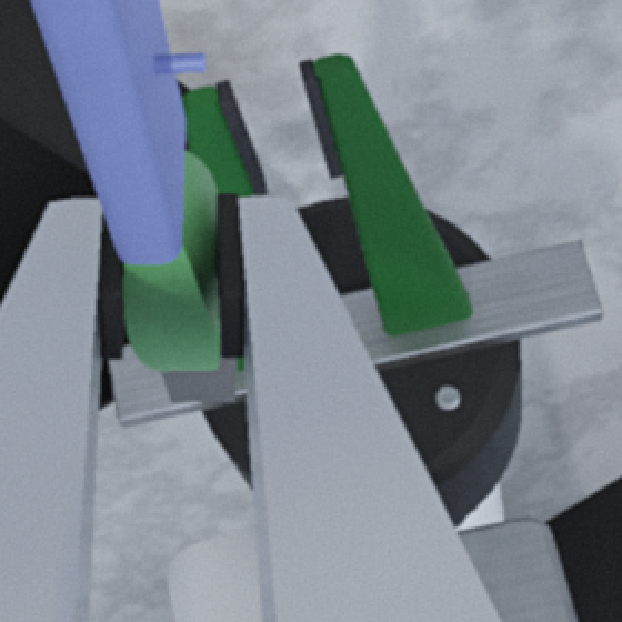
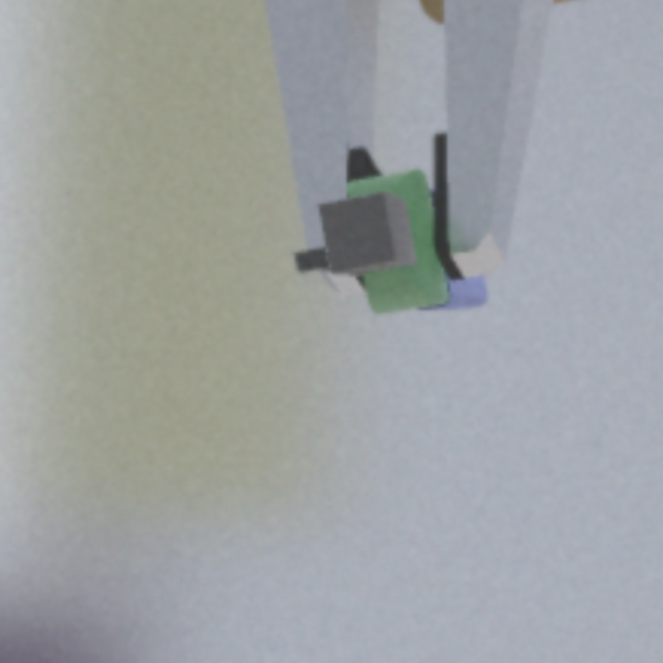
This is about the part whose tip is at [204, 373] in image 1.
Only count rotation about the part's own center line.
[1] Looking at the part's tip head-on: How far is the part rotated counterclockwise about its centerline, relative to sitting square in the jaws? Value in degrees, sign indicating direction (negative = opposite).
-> 2

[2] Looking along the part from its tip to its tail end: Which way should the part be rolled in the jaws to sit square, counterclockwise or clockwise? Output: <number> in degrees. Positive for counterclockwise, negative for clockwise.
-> -2

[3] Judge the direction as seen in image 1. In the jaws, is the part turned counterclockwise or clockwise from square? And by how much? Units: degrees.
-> Clockwise, 2 deg

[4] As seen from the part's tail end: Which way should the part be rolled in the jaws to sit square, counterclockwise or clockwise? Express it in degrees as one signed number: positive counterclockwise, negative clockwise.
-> 2
